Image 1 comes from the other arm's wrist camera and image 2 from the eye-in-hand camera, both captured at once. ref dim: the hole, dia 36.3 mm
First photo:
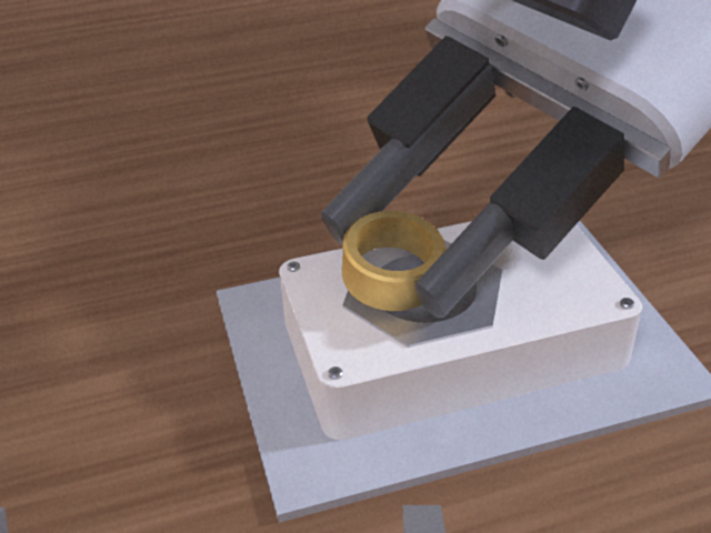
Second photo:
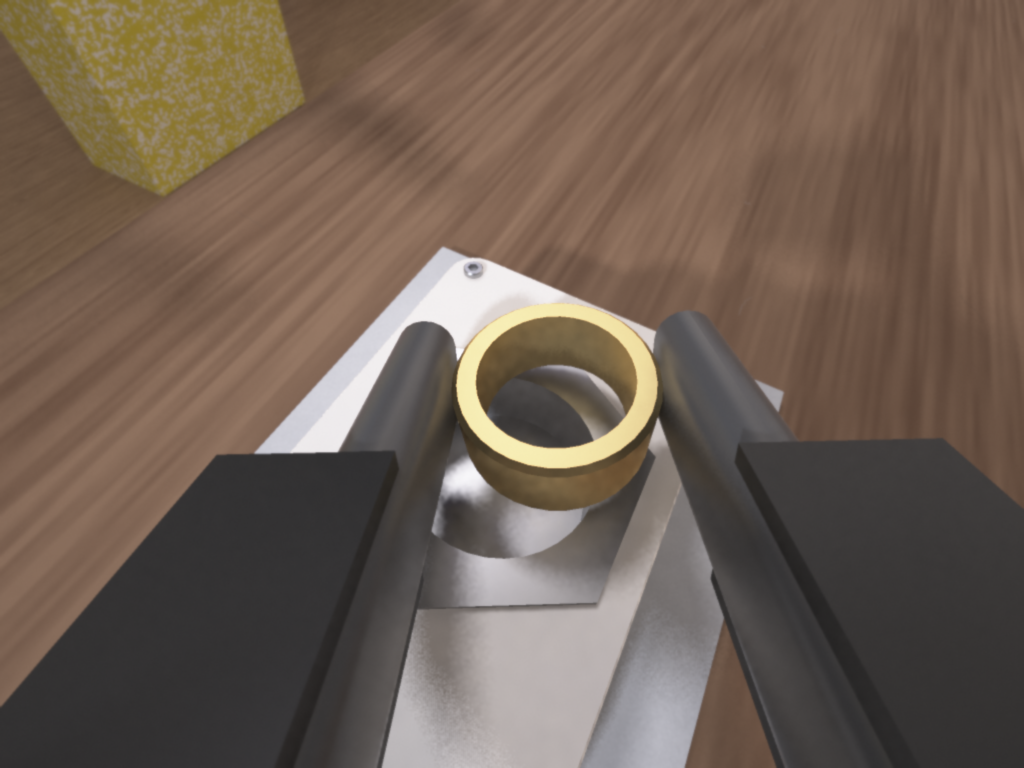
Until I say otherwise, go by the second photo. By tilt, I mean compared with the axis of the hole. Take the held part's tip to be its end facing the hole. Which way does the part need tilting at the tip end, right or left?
Left
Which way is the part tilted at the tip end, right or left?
Right
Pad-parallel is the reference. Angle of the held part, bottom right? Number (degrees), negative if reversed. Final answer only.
0
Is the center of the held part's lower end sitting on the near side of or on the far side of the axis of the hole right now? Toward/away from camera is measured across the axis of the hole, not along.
far side
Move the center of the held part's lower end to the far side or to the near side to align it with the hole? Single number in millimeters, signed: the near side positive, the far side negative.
7.6
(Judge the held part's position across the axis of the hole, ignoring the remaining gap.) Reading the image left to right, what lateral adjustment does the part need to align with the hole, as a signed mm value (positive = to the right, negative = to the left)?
-8.5 mm
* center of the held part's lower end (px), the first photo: [391, 273]
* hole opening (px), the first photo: [423, 286]
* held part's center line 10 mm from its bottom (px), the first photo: [393, 253]
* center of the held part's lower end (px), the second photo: [555, 421]
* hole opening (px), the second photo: [501, 458]
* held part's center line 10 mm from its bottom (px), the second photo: [555, 392]
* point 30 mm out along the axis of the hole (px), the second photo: [511, 364]
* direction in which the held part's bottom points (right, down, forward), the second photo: [0.07, 0.56, 0.82]
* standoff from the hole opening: 3.9 mm
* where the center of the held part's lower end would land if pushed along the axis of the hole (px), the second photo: [552, 431]
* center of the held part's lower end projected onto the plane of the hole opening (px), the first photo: [391, 282]
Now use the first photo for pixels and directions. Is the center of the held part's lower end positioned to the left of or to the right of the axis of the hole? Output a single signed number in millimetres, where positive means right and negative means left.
-11.2
